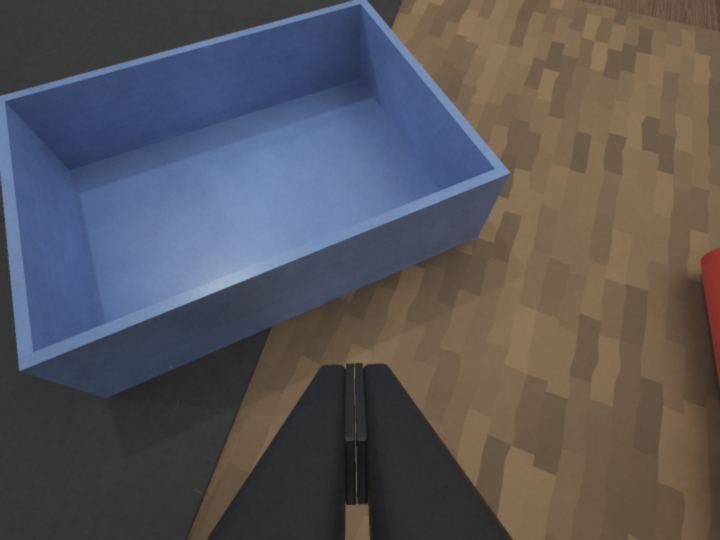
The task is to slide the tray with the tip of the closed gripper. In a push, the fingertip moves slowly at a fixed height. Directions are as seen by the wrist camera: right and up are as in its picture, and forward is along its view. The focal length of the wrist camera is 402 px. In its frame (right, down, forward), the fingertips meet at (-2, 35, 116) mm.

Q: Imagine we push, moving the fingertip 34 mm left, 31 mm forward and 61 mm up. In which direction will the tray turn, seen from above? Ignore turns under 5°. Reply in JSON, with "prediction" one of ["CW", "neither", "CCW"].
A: {"prediction": "neither"}

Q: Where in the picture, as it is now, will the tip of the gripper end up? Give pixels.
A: (262, 197)

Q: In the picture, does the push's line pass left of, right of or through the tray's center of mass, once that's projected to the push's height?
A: Through it

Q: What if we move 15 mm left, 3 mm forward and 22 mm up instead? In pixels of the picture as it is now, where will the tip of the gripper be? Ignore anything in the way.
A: (304, 312)

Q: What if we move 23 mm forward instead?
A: (355, 369)

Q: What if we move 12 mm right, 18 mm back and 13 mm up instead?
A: (404, 357)

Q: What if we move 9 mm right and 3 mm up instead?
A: (386, 378)

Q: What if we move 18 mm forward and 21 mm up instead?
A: (355, 310)

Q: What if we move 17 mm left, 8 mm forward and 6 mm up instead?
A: (301, 361)
